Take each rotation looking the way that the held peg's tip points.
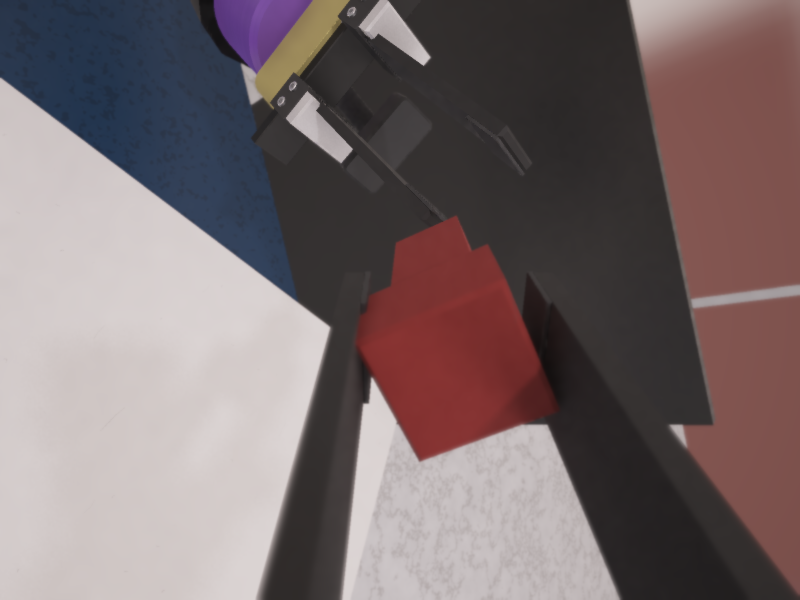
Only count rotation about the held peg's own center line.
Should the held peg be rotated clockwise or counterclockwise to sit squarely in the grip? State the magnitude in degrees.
25° clockwise
